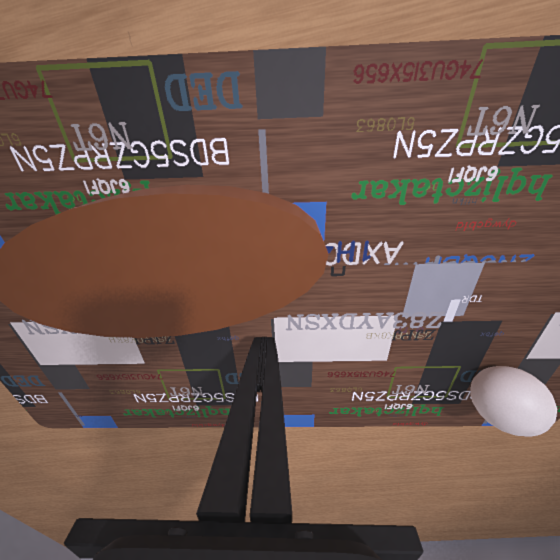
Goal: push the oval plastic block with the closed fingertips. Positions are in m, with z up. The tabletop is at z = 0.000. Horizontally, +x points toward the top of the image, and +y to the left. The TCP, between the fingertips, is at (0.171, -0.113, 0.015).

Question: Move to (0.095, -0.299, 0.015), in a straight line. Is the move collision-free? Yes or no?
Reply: No

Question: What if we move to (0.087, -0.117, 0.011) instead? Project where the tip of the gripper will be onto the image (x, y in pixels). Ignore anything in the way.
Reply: (272, 415)
